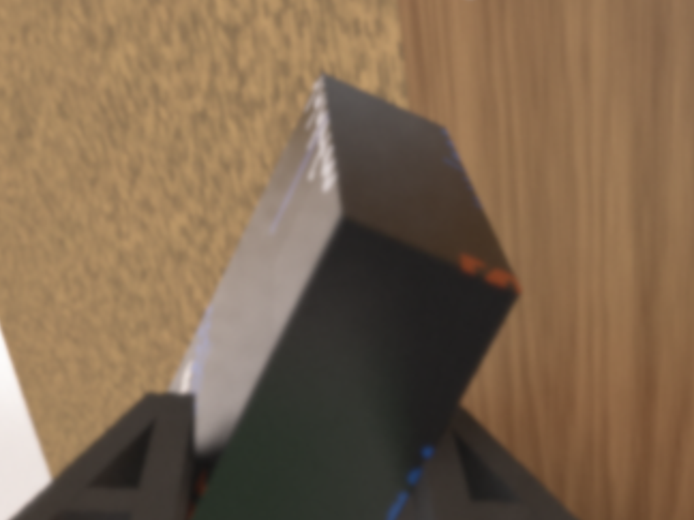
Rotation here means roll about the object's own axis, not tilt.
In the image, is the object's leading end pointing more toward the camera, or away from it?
away

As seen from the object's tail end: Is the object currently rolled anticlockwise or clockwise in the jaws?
clockwise

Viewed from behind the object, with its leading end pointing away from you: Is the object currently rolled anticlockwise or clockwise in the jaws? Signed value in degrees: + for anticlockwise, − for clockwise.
-23

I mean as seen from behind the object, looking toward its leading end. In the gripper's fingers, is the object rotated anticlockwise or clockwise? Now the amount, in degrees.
23° clockwise

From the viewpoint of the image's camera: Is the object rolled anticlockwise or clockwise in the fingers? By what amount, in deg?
23° clockwise
